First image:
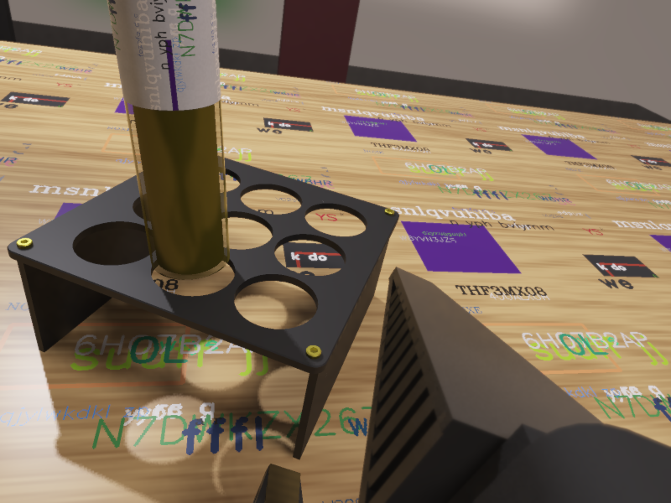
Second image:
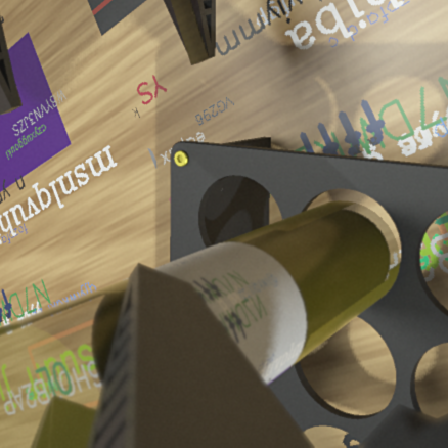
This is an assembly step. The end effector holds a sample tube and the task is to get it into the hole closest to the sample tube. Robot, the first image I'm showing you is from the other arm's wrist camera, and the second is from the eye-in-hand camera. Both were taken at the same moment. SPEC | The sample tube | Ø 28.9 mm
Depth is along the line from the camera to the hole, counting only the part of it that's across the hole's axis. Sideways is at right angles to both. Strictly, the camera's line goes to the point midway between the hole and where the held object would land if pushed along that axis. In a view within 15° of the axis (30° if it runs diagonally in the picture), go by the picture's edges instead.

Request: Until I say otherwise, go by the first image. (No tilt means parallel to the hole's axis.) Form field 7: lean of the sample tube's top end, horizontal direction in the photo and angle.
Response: Left, 5.1°
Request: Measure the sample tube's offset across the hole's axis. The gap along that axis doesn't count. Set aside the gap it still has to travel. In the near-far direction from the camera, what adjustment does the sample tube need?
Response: Move it nearer the camera.
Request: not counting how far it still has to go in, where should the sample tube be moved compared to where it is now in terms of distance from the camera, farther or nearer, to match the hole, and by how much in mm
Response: nearer, 2.2 mm
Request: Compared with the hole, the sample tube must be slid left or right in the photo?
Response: Right
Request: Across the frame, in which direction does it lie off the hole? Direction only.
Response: left
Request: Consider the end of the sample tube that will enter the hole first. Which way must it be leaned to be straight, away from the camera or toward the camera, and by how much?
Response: Away from the camera, 2.0°
